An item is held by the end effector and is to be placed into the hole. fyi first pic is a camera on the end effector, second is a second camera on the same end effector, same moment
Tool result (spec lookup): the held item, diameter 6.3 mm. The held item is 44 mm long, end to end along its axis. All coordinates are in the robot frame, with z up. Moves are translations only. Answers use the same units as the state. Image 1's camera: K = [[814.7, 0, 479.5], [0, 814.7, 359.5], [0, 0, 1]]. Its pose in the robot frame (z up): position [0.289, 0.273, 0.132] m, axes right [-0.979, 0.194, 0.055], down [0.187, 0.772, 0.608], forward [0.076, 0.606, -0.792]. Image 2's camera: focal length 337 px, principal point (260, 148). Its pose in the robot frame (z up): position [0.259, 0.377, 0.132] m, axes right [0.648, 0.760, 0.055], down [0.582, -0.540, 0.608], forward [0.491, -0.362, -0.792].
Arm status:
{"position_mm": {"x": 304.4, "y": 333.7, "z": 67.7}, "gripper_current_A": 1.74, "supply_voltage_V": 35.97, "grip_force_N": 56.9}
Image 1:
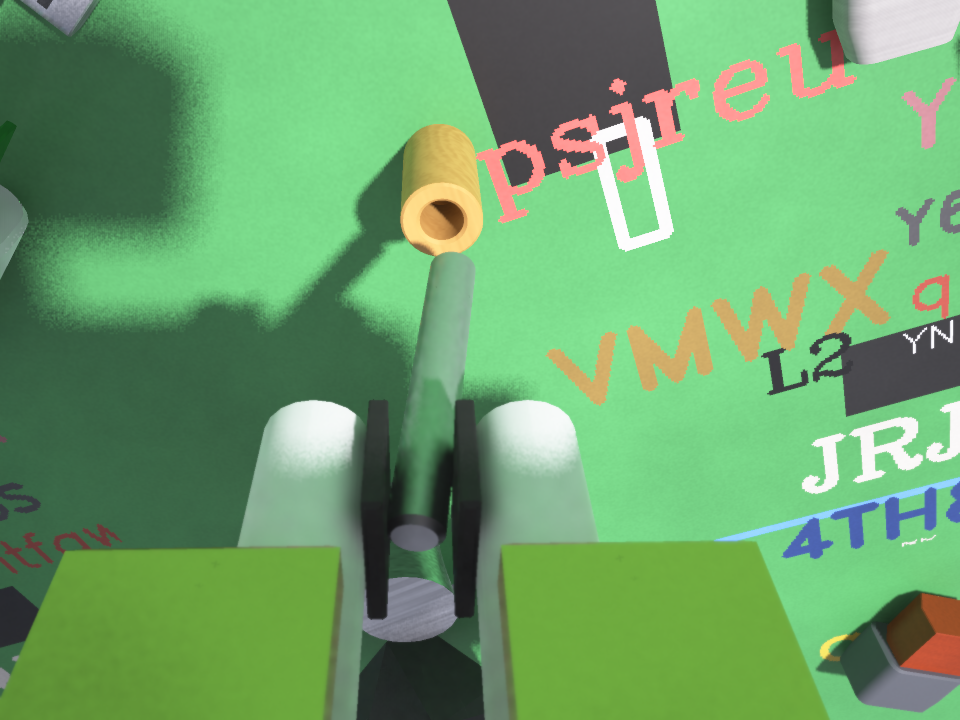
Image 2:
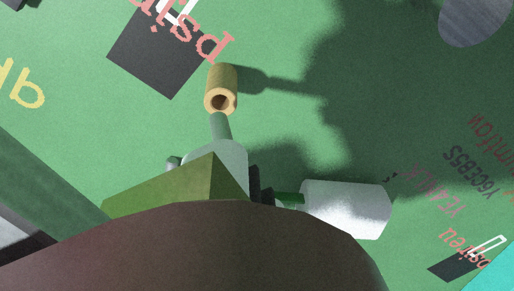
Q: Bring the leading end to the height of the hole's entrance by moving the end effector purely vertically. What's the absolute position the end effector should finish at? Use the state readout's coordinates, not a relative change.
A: {"x": 304.4, "y": 333.7, "z": 55.4}
